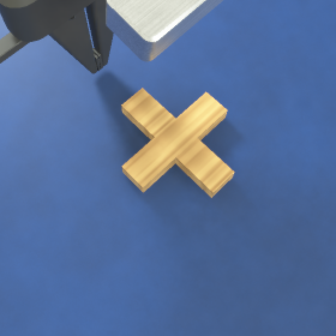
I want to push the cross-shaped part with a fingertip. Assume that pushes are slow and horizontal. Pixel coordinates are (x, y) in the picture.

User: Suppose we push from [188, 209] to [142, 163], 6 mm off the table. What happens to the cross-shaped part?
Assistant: It slides, and turns clockwise by about 20° (seen from above).
